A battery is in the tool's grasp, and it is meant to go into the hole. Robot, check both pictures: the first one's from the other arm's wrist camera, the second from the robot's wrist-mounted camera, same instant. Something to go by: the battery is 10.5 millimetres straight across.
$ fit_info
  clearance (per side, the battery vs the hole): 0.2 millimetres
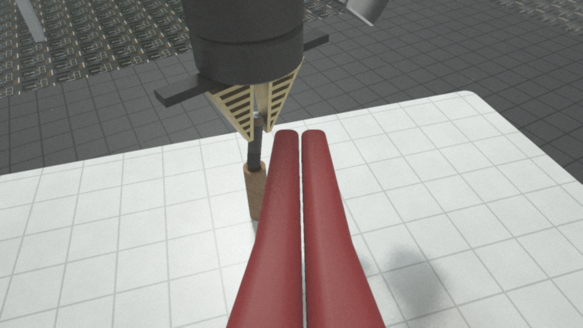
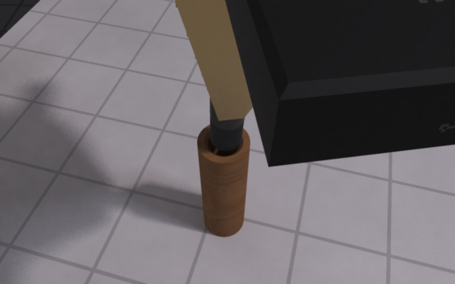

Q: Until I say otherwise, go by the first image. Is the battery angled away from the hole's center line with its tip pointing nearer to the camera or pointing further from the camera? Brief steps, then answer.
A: Tip at (253, 164)
30 mm back along its center line: (255, 131)
If it were straight, that would be at (249, 134)
The difference has a component of 2.3 px further from the camera
At about 0.83 px/mm, that's 2.3 / 0.83 = 2.8 mm
Its rear end leans asin(2.8 / 30) = 5° that way, so its tip points nearer to the camera
Answer: Nearer
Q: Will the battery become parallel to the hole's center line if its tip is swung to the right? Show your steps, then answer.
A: Tip at (253, 164)
30 mm back along its center line: (255, 131)
If it were straight, that would be at (249, 134)
The difference has a component of 6.0 px to the right
At about 1.37 px/mm, that's 6.0 / 1.37 = 4.4 mm
Its rear end leans asin(4.4 / 30) = 8° that way, so its tip points to the left
Answer: Yes
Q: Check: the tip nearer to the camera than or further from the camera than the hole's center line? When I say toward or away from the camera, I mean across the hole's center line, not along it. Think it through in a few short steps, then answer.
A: The first image: tip at (253, 164), hole at (254, 166)
The second image: tip at (225, 137), hole at (223, 141)
Let g be the gap along the axis, d the offset away from the first image's camera, and s the offset to the right in the first image
s ≈ -0.4 mm
In the first image it looks 1.9 mm out along the axis: 0.74 g + 0.67 d = 1.9
In the second image it looks 0.7 mm across the axis (right is positive): 0.92 d - 0.39 s = 0.7
Solving: g = 2.0 mm, d = 0.6 mm
Answer: Further
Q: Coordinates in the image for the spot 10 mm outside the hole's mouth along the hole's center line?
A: (253, 157)
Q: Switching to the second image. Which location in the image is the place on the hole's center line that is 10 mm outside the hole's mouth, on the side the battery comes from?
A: (223, 121)
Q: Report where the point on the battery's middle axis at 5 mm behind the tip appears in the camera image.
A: (226, 129)
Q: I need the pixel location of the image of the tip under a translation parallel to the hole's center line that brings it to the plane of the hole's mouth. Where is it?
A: (225, 141)
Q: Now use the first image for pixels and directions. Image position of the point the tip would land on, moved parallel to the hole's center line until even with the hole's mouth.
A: (253, 166)
